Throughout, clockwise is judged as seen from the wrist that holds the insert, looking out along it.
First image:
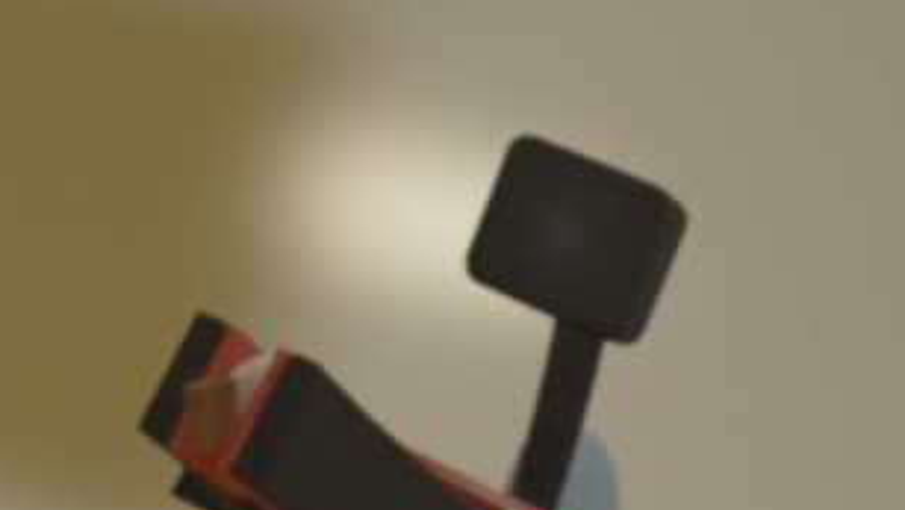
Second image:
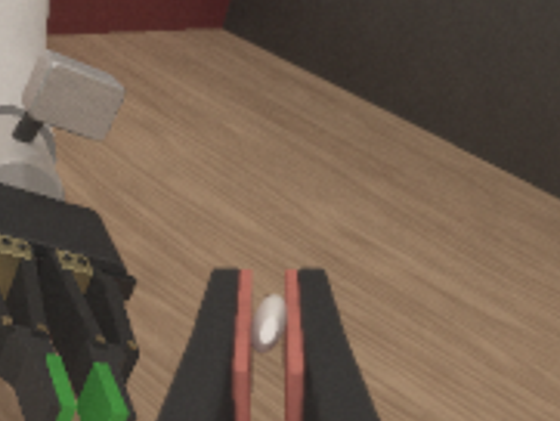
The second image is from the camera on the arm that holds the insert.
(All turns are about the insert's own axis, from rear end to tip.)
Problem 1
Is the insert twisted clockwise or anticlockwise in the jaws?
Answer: Clockwise
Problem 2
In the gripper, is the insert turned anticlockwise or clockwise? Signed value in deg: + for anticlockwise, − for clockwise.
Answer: -18
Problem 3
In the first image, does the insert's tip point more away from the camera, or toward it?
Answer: Toward
